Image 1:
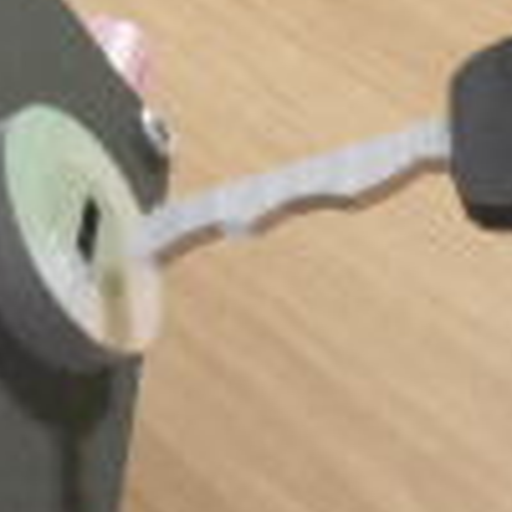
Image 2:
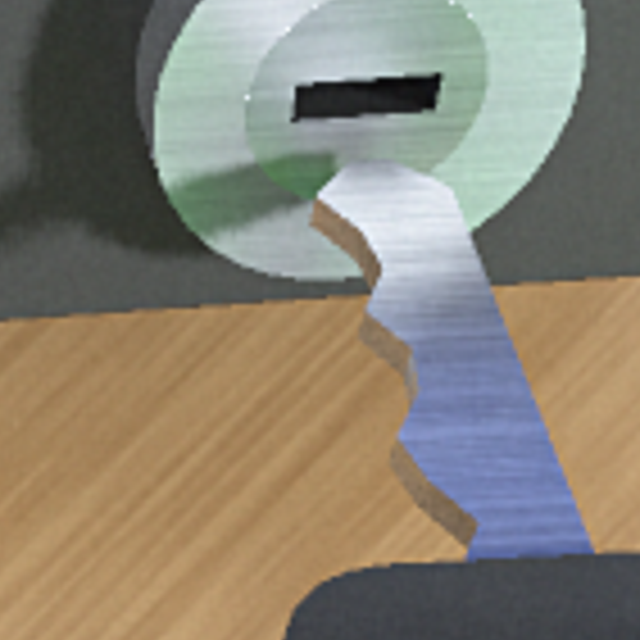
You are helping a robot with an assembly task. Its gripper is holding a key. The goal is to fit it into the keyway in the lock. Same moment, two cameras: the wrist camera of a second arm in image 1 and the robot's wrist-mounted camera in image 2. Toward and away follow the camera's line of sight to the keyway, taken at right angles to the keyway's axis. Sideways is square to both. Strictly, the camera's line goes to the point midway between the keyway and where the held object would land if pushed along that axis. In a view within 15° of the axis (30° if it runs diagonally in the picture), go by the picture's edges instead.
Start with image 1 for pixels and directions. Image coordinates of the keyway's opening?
(88, 228)

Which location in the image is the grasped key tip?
(130, 247)

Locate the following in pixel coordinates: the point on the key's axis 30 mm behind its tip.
(426, 156)

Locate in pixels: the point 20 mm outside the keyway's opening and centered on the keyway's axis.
(267, 146)

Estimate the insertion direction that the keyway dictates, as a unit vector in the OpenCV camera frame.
[-0.86, 0.33, 0.38]

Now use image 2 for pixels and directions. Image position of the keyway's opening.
(366, 97)

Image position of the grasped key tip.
(366, 174)

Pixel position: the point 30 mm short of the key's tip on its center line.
(498, 538)

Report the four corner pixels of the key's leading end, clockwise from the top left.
(349, 161), (390, 158), (382, 187), (342, 189)

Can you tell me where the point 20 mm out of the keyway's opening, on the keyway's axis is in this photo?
(455, 280)

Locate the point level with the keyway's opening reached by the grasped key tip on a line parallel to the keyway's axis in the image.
(357, 155)

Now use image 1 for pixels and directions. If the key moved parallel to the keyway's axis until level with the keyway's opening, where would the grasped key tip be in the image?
(111, 256)

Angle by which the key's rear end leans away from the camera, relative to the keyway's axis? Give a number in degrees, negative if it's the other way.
5

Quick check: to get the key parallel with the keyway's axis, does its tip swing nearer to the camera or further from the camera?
Further

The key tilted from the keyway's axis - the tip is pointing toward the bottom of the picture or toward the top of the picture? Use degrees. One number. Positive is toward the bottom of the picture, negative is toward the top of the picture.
-7

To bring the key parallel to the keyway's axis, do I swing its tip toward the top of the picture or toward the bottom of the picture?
Down

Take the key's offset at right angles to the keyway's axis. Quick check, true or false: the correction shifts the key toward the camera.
True

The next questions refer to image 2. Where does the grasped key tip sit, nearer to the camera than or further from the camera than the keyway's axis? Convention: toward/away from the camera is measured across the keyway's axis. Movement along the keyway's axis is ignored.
Further

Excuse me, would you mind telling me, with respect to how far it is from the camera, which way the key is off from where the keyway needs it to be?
Too far from the camera
